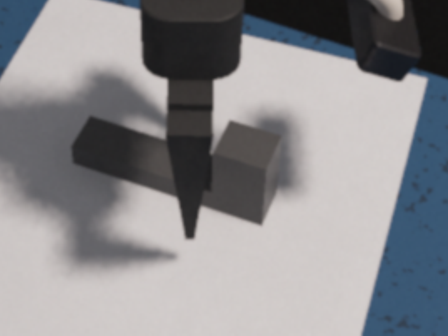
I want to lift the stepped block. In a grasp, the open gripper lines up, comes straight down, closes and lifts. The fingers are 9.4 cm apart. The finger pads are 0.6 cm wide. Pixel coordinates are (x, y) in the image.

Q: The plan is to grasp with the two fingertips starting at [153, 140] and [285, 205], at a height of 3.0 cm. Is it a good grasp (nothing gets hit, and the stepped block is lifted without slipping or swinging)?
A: Yes.
